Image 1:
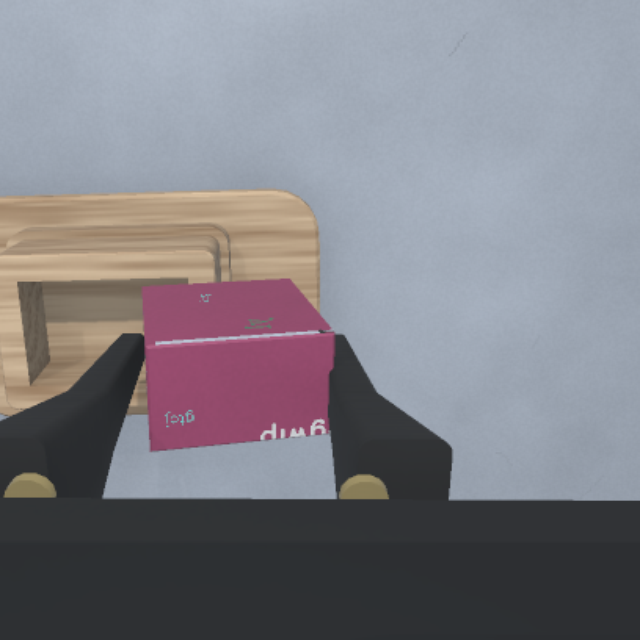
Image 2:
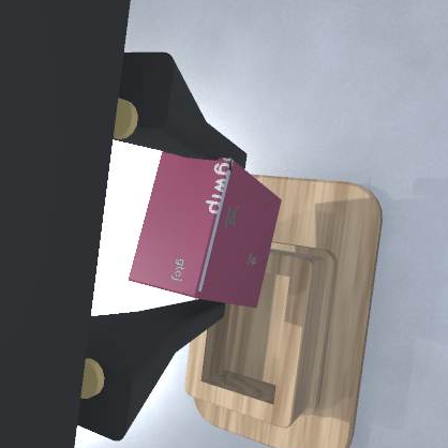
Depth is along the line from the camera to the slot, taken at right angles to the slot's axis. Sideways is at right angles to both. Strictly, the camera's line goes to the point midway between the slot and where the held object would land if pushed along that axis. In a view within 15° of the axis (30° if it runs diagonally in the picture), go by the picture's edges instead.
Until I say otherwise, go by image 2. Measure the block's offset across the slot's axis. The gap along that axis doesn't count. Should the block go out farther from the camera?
Yes

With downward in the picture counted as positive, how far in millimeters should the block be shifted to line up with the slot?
+23.5 mm

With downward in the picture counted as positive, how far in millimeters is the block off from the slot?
-23.5 mm

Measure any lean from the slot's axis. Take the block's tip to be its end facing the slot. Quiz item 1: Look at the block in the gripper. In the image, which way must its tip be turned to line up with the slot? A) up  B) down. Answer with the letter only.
A

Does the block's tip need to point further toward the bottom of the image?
No

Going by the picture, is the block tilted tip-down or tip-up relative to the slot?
tip-down

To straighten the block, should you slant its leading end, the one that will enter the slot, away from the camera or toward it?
toward

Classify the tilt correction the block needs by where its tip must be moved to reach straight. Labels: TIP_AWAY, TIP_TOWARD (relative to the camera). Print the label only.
TIP_TOWARD

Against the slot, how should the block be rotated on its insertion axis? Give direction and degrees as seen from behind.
Anticlockwise 2°

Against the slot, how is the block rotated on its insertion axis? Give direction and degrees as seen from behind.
Clockwise 2°
